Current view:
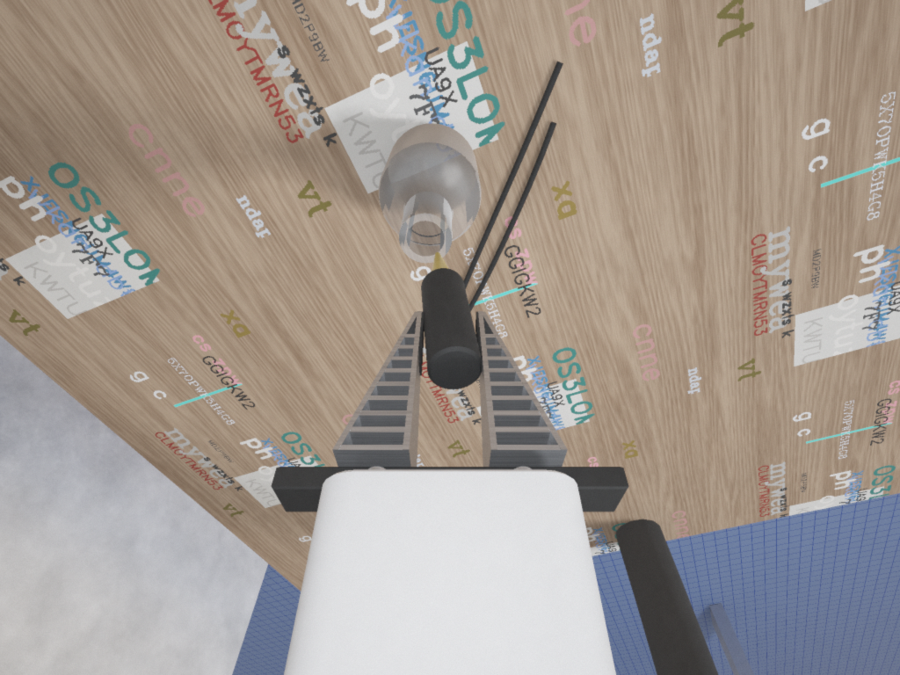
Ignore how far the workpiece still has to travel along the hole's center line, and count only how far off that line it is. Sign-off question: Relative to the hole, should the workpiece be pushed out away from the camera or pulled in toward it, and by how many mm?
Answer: In toward the camera, 2.5 mm

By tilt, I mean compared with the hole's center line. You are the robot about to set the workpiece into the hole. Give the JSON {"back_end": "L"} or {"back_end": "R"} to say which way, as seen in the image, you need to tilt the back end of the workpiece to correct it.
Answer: {"back_end": "L"}

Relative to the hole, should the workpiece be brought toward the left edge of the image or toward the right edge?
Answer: It should be brought toward the left edge.

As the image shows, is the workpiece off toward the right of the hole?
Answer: Yes
